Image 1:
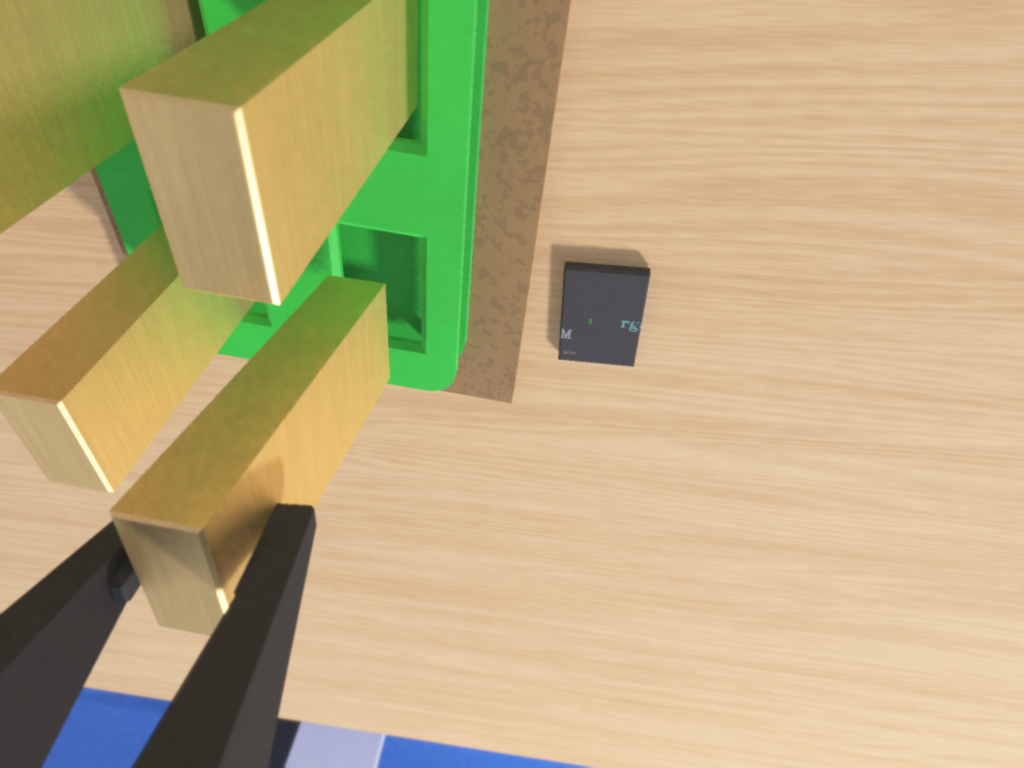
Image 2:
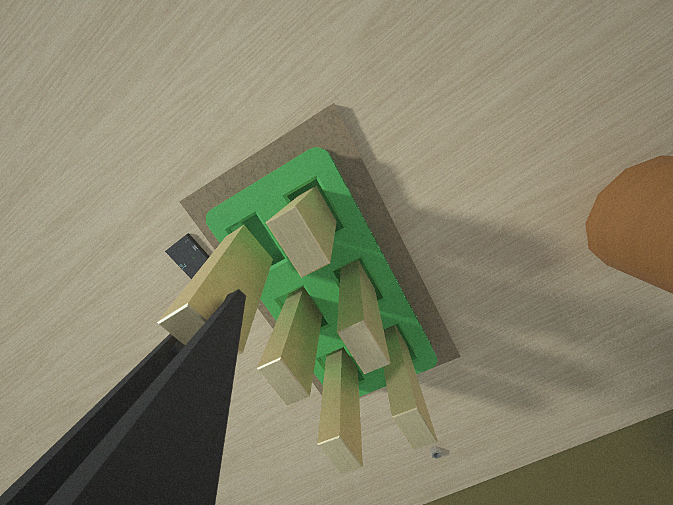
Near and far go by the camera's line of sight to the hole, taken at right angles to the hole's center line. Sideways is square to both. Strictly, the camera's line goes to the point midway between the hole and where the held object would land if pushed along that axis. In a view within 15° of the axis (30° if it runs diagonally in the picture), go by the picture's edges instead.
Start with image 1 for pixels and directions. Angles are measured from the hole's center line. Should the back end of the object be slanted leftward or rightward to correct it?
It should be slanted rightward.
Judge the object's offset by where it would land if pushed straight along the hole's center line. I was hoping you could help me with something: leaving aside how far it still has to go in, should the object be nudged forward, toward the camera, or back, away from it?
forward
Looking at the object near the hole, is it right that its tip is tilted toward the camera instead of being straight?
No
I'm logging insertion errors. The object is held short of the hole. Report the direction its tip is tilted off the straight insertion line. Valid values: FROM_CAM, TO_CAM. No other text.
FROM_CAM
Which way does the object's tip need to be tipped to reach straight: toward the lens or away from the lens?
Toward the lens, by 7°.
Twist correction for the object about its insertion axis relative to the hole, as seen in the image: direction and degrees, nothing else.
clockwise 3°
